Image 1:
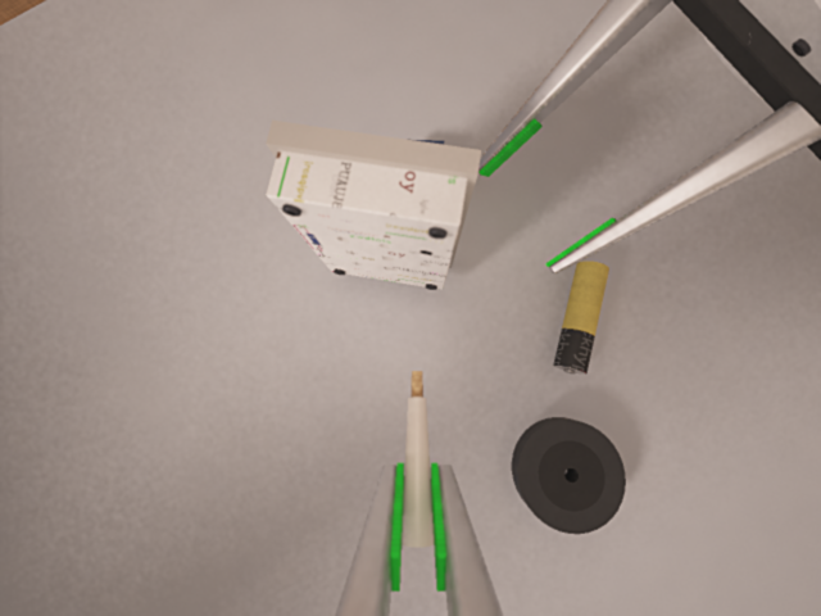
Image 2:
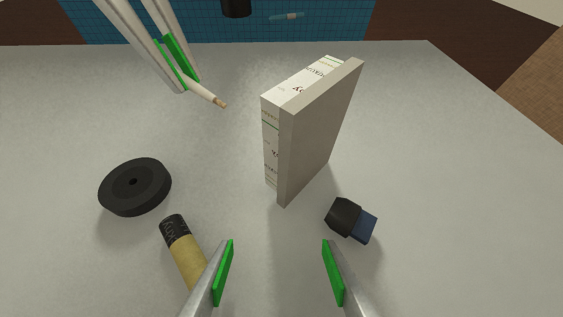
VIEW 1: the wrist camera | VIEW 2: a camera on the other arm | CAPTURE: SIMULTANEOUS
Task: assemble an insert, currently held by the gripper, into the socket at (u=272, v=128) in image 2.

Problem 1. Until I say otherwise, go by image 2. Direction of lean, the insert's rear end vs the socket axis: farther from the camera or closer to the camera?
Closer
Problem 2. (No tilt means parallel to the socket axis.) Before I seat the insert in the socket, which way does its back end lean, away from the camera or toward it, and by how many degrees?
Toward the camera, by 15 degrees.
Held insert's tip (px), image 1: [417, 371]
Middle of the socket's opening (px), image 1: [426, 252]
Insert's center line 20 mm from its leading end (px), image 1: [417, 437]
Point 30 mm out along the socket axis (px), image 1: [410, 341]
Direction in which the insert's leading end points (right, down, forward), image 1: [0.00, -0.93, 0.38]
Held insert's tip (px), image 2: [225, 106]
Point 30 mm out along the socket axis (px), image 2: [237, 105]
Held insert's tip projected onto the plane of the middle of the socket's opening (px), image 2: [268, 136]
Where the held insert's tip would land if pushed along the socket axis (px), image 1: [436, 257]
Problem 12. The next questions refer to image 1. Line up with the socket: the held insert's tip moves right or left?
Left
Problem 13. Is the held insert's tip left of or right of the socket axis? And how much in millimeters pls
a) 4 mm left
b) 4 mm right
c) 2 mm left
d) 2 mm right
b
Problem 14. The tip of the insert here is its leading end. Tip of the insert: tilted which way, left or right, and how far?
9° to the left
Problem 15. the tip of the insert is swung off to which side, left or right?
left
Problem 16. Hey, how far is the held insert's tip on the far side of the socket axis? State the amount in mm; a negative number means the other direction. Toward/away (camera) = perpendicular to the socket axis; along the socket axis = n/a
4
